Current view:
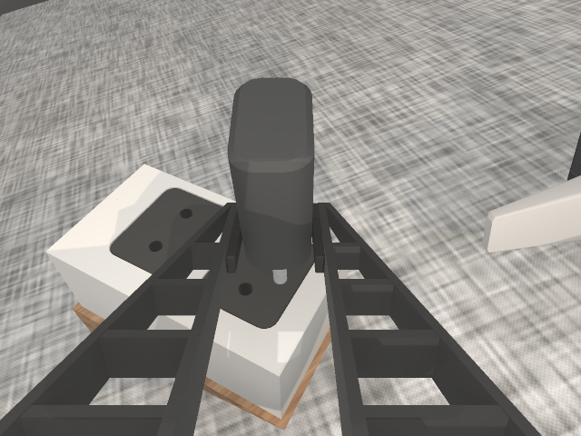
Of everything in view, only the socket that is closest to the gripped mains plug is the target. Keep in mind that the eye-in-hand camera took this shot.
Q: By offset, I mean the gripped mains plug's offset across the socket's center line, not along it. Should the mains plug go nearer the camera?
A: No
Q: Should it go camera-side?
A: No.
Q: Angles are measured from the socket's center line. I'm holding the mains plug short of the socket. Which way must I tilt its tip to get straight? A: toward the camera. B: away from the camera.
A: A
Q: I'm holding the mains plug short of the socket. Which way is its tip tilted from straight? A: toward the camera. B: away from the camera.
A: B
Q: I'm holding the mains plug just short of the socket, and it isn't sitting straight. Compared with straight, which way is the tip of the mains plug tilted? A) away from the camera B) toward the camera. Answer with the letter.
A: A
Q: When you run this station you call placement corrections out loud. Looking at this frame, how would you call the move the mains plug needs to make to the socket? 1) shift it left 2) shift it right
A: 1
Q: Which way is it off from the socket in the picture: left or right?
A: Right
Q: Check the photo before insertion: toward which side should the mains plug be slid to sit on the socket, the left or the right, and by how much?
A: The left, 7.8 mm
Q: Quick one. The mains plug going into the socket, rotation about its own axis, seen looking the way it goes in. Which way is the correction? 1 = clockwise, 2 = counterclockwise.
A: 1
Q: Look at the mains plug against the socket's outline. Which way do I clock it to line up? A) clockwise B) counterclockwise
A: A
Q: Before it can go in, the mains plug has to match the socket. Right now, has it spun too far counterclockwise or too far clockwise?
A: counterclockwise
